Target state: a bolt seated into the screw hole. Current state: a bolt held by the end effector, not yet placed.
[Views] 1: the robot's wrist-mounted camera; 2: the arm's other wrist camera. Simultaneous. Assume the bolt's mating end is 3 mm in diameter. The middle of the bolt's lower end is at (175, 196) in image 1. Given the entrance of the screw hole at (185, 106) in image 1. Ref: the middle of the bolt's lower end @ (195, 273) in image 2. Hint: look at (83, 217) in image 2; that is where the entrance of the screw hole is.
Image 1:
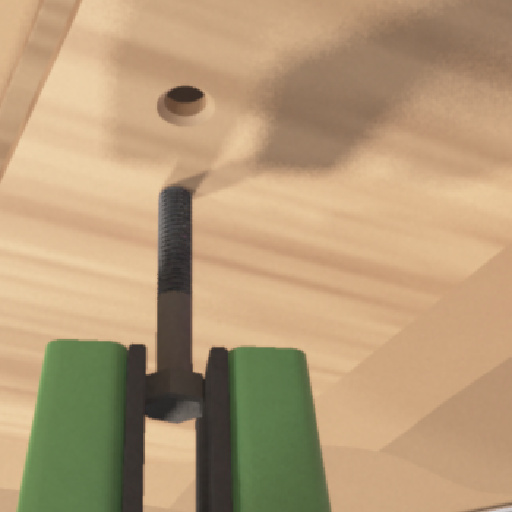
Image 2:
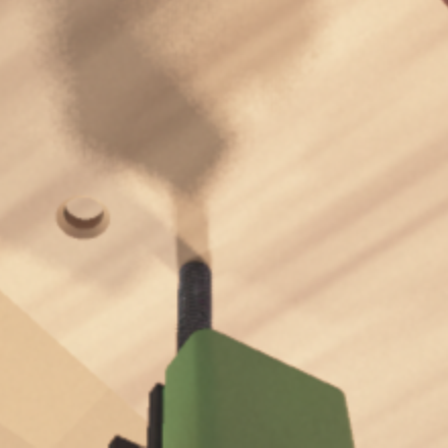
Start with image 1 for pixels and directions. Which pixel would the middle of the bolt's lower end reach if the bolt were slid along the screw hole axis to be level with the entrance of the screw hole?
(175, 194)
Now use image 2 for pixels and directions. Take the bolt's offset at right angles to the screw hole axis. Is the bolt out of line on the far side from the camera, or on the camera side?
On the far side from the camera, 5.1 mm.
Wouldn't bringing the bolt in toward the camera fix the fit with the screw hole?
Yes
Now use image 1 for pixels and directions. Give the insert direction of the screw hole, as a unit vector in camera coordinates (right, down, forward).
[-0.01, -0.85, 0.52]
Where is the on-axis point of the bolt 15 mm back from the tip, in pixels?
(174, 346)
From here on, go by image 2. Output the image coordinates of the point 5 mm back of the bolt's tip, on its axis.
(194, 315)
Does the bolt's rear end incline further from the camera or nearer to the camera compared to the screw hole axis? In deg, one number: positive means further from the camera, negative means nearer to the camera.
0
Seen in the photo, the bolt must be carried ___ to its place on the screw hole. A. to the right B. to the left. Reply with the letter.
B
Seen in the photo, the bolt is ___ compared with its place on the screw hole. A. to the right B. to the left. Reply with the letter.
A
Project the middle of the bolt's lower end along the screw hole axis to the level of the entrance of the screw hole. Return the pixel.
(195, 272)
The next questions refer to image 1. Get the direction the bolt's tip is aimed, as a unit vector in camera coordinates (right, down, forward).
[-0.01, -0.85, 0.52]
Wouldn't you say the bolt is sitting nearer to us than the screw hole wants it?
No
